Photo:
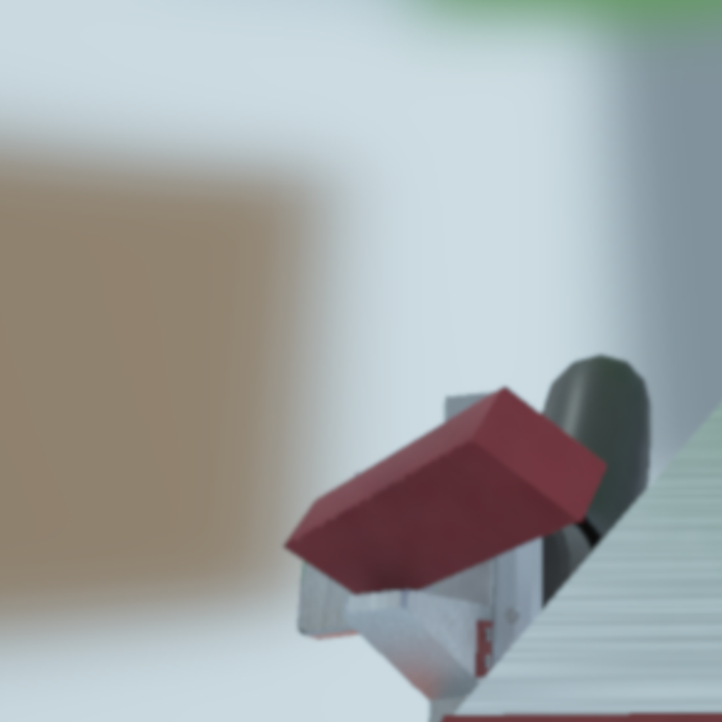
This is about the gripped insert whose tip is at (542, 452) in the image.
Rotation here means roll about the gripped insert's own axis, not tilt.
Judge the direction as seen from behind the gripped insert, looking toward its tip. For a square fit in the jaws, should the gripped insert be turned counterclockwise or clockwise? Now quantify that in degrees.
clockwise, 32 deg
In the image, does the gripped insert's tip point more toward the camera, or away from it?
toward
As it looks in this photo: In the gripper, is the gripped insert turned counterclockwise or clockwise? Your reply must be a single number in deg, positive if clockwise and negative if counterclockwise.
32
